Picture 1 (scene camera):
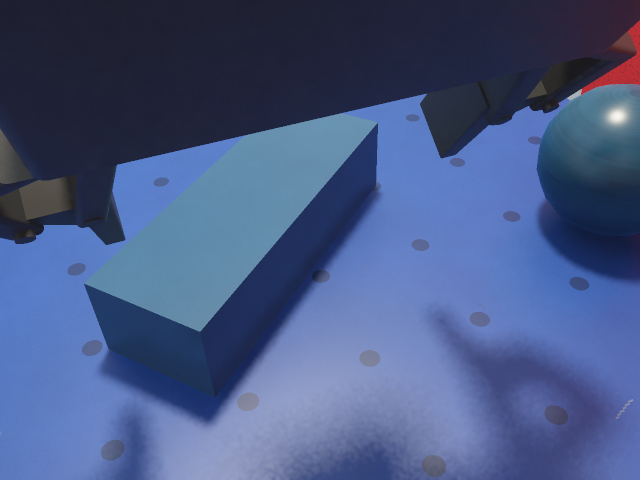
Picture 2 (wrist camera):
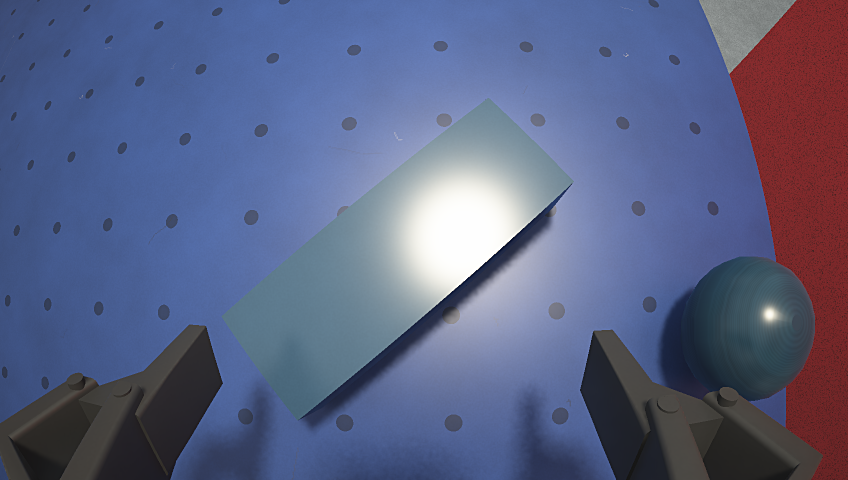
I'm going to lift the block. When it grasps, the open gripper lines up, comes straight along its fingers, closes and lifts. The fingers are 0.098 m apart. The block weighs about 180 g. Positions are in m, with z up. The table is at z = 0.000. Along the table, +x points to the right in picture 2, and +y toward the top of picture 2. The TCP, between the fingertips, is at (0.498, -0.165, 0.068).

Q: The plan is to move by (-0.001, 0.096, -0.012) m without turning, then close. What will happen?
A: The fingers miss it, and close on air.

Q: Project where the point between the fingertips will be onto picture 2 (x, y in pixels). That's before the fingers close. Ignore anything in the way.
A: (399, 64)
